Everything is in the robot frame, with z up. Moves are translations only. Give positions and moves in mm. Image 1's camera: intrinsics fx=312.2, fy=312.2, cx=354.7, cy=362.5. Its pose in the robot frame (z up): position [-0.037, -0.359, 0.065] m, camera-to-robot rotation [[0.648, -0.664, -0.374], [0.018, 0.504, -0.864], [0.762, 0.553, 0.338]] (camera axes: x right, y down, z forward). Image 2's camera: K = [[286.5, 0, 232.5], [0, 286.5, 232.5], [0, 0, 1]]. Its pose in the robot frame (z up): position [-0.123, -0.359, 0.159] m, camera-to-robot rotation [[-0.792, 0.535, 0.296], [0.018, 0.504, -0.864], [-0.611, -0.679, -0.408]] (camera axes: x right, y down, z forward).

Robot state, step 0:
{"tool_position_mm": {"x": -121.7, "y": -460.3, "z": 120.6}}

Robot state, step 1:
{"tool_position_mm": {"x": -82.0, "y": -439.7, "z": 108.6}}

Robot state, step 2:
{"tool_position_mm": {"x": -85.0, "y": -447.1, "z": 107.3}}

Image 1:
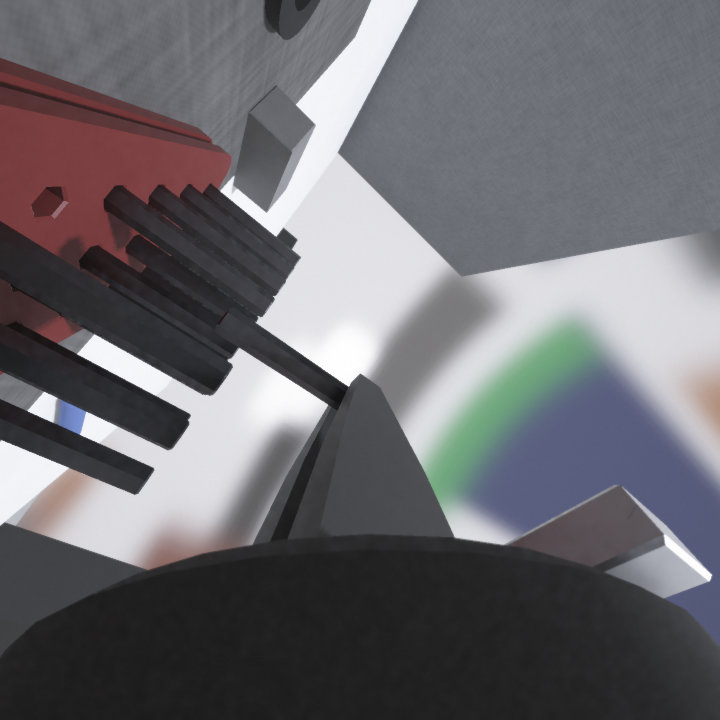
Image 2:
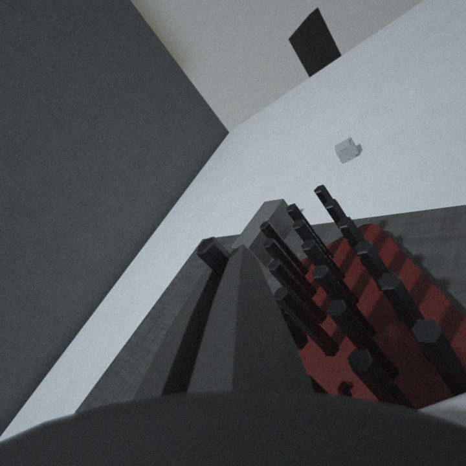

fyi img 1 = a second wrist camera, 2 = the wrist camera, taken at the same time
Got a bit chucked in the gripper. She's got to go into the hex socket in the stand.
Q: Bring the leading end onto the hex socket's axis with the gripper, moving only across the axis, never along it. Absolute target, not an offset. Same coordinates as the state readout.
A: {"x": -84.8, "y": -447.1, "z": 107.3}
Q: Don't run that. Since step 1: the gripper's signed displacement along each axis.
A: {"x": -3.0, "y": -7.4, "z": -1.3}
